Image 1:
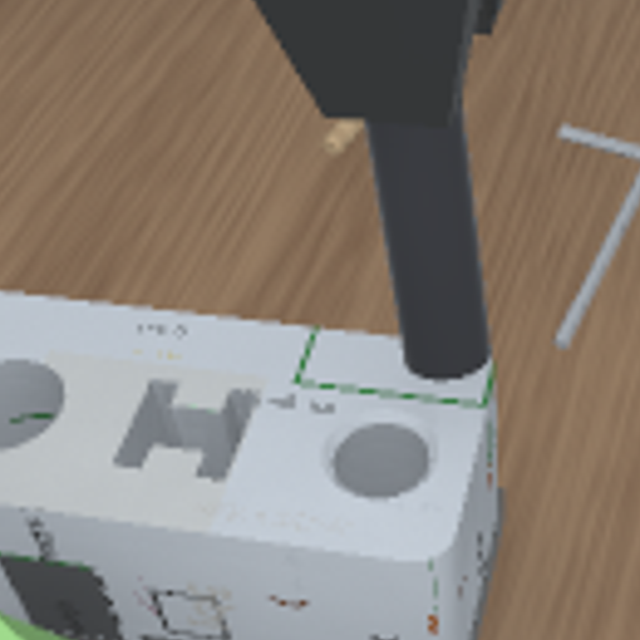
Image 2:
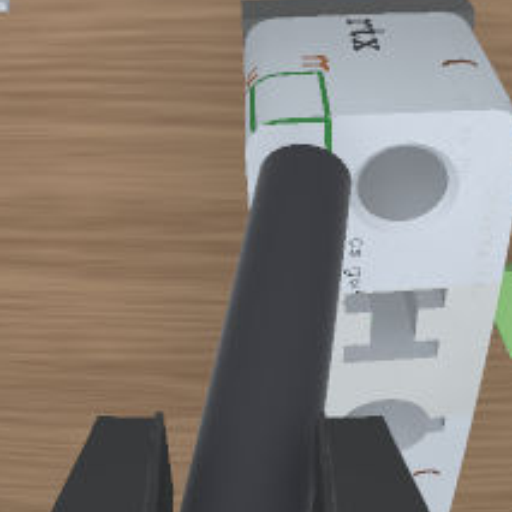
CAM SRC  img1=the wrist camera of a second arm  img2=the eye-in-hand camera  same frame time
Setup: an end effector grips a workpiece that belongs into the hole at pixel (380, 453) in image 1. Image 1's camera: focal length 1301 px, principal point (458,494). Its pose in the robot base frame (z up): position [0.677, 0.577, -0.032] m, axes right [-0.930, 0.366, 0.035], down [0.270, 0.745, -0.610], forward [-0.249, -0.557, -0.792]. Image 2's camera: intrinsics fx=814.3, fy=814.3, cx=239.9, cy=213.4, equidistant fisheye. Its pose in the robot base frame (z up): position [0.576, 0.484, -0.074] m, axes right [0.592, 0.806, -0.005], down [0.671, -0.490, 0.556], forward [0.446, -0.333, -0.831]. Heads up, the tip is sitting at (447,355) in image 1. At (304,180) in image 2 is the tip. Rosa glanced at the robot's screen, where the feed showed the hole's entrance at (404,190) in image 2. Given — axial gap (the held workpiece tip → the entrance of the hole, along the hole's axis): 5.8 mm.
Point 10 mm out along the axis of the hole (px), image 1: (374,405)
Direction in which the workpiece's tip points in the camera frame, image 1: [0.11, 0.76, 0.64]
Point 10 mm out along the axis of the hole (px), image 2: (415,233)
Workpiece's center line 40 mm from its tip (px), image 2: (259,440)
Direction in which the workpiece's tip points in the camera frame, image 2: [0.17, -0.70, 0.69]
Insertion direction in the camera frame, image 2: [0.00, -0.61, 0.79]
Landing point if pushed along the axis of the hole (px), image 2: (302,156)
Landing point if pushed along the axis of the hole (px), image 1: (449,382)

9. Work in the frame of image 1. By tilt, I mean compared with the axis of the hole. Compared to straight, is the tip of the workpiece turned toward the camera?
Yes

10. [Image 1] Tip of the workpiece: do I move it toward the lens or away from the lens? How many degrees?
Away from the lens, 12°

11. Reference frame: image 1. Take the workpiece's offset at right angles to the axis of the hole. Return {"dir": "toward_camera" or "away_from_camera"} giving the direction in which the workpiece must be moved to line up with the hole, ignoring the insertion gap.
{"dir": "toward_camera"}

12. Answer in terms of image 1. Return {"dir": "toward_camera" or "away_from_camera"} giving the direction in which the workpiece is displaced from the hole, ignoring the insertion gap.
{"dir": "away_from_camera"}

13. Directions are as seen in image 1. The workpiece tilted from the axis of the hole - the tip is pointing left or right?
Right

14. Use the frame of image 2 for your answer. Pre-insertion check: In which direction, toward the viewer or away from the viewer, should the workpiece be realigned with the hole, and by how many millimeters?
Away from the viewer, 9.5 mm
